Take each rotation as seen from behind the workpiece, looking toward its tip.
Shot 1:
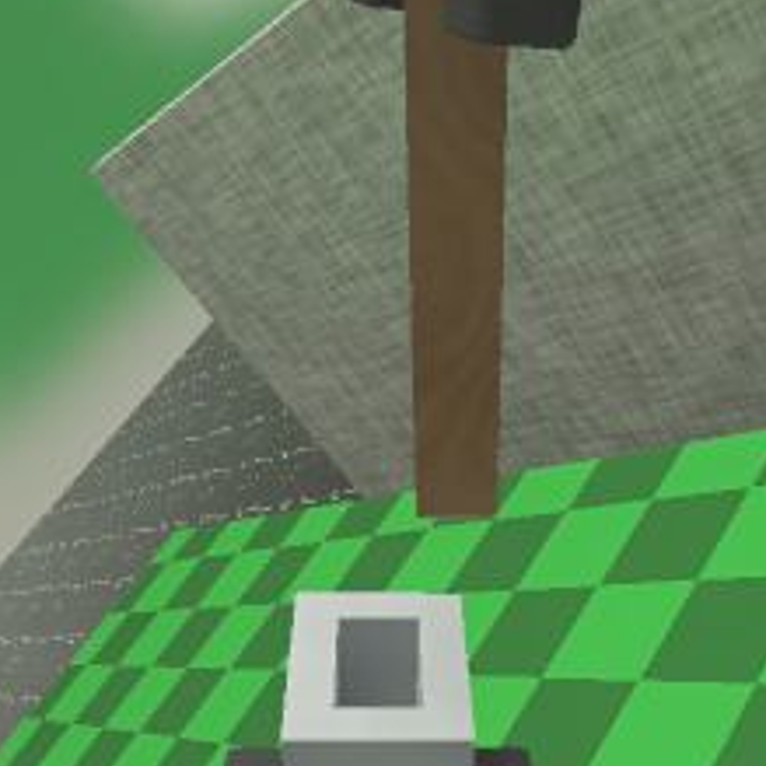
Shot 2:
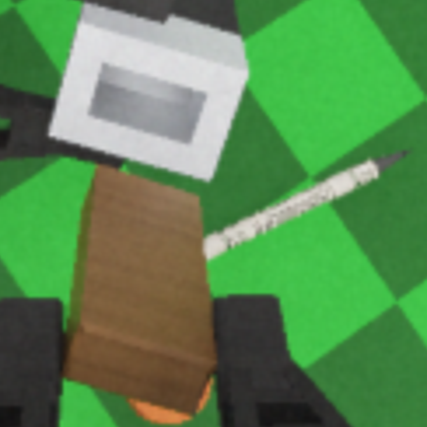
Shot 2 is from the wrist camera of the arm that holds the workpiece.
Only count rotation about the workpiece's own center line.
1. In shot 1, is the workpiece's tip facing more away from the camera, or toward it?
away
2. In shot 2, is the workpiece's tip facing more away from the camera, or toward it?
away
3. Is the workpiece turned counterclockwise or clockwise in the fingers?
clockwise
